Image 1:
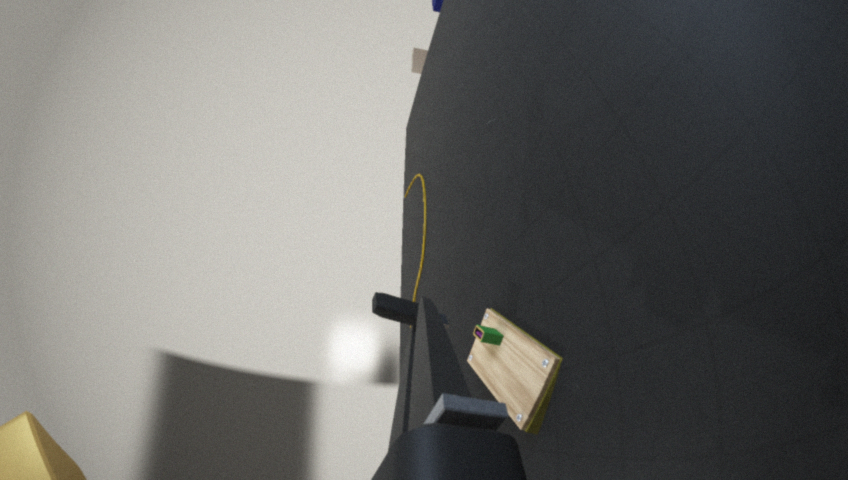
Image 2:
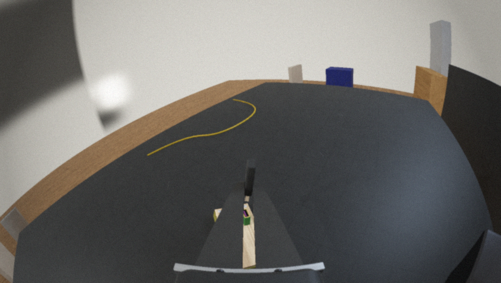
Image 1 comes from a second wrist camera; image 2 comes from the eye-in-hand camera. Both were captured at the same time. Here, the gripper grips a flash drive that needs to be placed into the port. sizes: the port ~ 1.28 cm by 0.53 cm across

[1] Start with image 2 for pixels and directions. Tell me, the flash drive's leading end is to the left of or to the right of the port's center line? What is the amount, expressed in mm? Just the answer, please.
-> right, 1.0 mm
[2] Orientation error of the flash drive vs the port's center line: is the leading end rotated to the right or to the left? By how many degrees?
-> left, 4°
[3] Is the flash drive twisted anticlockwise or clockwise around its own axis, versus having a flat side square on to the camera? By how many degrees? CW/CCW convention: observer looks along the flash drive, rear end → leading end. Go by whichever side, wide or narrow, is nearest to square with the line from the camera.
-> Hard to tell from this view: somewhere between 21° clockwise and 14° anticlockwise. A closer look or another angle would help.
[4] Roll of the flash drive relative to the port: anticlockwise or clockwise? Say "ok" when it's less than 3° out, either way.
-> clockwise
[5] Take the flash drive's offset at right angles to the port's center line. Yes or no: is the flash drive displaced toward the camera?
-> No
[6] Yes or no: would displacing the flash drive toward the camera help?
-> Yes
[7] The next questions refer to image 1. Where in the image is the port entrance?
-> [478, 333]
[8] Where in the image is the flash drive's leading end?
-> [446, 322]
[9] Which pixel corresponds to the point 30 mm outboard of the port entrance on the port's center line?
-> [440, 324]
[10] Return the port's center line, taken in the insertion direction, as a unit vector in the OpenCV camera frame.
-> [0.93, 0.30, 0.22]
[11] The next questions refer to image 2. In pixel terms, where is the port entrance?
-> [245, 213]
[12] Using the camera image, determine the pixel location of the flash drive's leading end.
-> [246, 197]
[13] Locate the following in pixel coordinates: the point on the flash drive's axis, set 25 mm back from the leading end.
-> [248, 182]
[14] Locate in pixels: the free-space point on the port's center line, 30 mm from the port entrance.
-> [246, 196]
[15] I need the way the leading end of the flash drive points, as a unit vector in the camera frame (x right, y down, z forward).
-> [-0.10, 0.86, 0.49]
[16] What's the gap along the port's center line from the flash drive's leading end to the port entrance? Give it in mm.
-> 25.4 mm
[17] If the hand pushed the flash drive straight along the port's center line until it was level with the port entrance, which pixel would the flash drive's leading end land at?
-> [246, 211]
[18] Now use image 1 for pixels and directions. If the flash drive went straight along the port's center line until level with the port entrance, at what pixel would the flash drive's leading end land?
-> [478, 329]
